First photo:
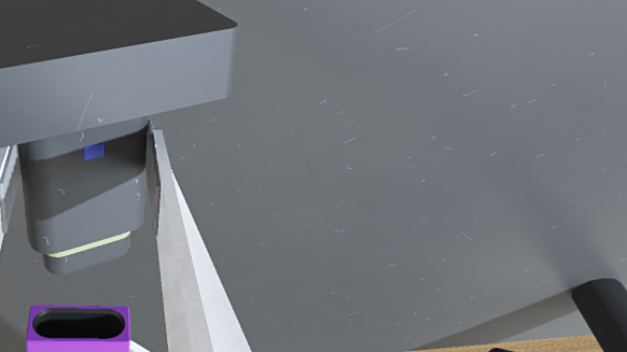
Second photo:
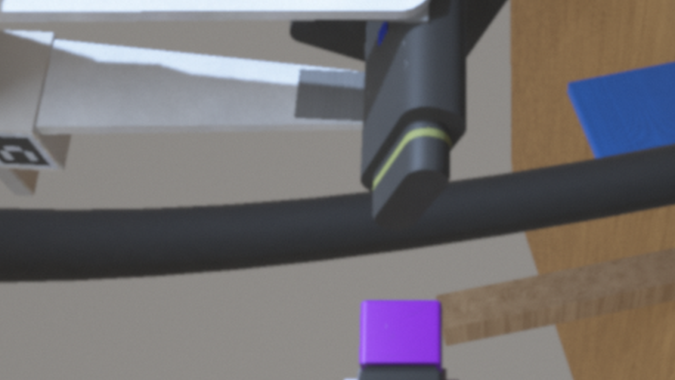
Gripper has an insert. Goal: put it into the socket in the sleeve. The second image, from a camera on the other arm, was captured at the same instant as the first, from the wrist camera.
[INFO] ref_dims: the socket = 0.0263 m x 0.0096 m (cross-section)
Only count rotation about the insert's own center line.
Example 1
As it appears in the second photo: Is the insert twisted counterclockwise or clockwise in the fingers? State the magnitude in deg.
clockwise, 23.6°
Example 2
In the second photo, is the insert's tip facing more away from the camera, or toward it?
toward
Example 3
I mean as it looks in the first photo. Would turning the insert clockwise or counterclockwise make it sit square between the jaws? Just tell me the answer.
clockwise
